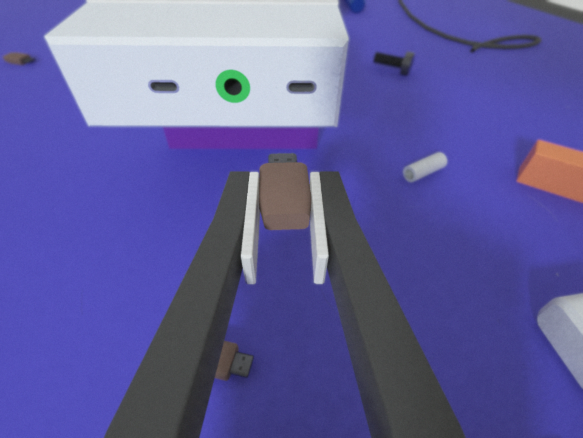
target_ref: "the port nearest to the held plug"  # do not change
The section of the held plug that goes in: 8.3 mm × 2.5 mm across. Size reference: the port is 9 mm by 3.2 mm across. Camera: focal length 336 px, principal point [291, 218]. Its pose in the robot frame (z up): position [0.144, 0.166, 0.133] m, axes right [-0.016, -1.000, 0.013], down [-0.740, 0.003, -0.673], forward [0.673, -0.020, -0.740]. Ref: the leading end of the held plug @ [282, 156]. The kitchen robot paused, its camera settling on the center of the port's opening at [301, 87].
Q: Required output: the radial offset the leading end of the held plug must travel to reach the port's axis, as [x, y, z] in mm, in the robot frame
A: [0.0, -6.5, 4.2]

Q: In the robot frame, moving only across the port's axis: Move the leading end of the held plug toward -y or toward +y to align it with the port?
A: -y

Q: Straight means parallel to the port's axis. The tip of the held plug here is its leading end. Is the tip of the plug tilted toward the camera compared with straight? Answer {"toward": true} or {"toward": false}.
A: {"toward": false}

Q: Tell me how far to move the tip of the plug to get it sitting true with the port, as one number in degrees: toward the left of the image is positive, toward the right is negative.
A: -2°

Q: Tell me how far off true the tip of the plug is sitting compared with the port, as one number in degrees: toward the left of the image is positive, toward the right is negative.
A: 2°

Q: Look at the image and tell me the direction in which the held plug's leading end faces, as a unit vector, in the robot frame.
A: [1.00, 0.04, -0.03]

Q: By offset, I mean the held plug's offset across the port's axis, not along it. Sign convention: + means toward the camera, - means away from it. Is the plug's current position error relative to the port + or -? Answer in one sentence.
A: The error is -.

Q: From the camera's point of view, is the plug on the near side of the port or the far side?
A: The far side.

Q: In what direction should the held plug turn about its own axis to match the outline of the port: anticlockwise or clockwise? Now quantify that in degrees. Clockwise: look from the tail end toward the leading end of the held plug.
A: 0°

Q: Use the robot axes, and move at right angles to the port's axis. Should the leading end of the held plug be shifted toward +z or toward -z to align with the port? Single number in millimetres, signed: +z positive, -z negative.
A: +4.2
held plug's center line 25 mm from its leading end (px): [286, 219]
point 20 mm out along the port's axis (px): [303, 118]
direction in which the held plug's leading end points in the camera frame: [-0.06, -0.72, 0.69]
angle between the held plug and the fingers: 3°
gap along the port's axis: 33.3 mm
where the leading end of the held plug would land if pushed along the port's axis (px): [282, 98]
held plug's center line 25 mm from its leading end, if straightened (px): [282, 221]
